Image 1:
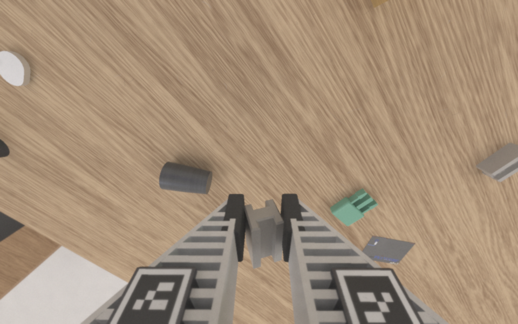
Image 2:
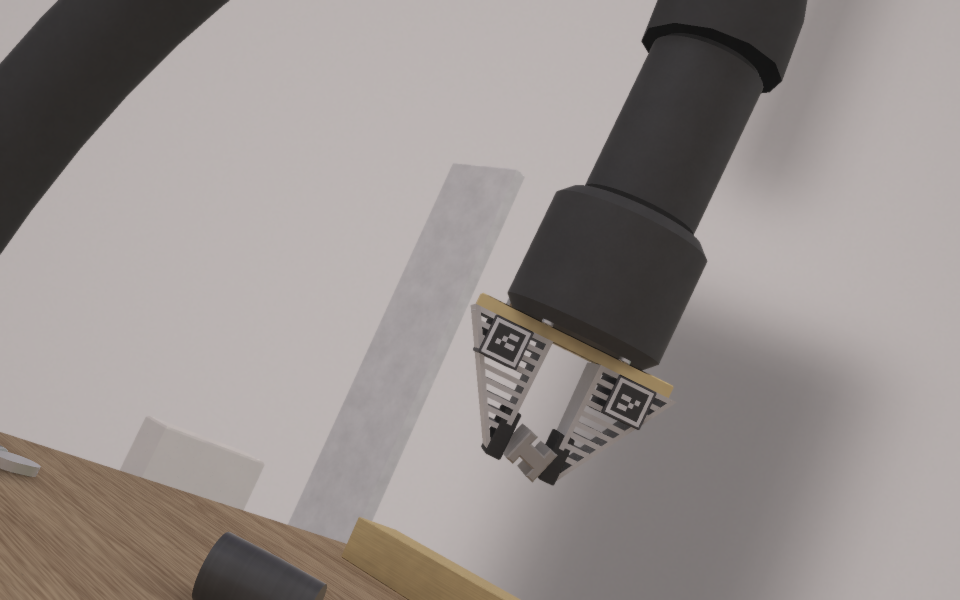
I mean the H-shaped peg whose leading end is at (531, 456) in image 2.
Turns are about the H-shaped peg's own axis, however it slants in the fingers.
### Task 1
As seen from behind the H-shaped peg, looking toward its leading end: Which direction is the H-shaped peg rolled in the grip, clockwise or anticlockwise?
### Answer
anticlockwise
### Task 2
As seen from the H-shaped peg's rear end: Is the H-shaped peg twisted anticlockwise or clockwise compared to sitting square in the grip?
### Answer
anticlockwise
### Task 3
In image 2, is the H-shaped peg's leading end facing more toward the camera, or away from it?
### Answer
toward
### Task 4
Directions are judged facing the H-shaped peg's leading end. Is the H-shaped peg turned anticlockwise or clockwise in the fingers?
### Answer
clockwise
